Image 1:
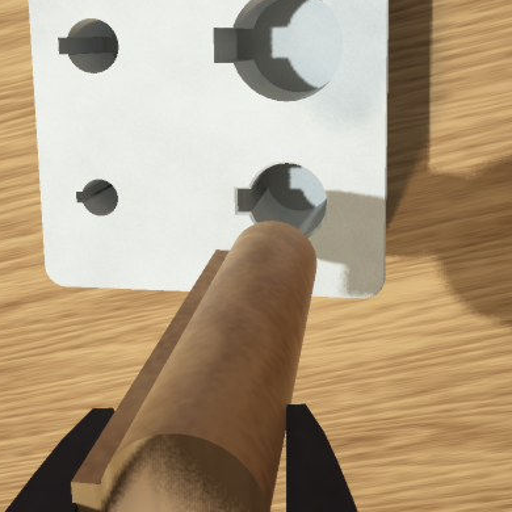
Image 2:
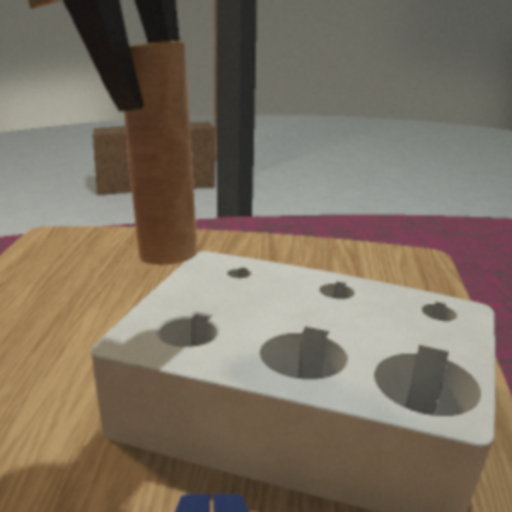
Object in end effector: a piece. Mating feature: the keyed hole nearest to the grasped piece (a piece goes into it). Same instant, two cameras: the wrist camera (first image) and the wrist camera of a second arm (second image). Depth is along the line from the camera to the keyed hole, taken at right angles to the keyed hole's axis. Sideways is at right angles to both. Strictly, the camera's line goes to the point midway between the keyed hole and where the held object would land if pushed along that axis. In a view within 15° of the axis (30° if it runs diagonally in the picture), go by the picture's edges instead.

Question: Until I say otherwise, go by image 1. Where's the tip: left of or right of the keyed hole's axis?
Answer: Right
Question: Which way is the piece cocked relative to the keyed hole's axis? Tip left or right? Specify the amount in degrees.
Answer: 1 degree left
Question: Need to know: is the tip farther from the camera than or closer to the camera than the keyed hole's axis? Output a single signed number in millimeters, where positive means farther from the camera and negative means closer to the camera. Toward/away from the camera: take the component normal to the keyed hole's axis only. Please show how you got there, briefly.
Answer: Image 1: tip at [273, 262], keyed hole at [287, 202]
Image 2: tip at [168, 253], keyed hole at [187, 330]
Let g be the gap along the axis, d the offset away from image 1's camera, and s the offset to the right in image 1
s ≈ 4.0 mm
In image 1 it looks 17.1 mm out along the axis: 0.29 g + 0.96 d - 0.03 s = 17.1
In image 2 it looks 33.0 mm out along the axis: 0.87 g + 0.37 d - 0.32 s = 33.0
Solving: g = 36.5 mm, d = 6.9 mm
Final answer: 6.9
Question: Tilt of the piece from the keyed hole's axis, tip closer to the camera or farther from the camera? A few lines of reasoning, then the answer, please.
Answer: If it were straight, the piece would be seen about 23° from end-on
It's seen about 25° from end-on
Its back end leans 25 - 23 = 2° farther from the camera, so its tip points closer to the camera
Final answer: Closer
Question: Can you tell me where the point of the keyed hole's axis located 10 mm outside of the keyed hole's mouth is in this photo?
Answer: [283, 210]
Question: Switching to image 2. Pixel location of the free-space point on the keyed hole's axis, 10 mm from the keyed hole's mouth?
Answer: [187, 310]
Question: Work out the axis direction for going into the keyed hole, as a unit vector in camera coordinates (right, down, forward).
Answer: [0.00, 0.80, 0.60]
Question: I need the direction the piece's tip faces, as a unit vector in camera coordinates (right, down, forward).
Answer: [0.05, 0.81, 0.59]
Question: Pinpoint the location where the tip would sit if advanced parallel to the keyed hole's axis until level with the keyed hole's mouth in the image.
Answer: [171, 328]
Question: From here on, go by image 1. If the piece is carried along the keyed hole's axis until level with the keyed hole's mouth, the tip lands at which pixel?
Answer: [289, 224]
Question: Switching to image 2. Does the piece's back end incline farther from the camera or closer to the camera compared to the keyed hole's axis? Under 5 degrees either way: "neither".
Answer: neither
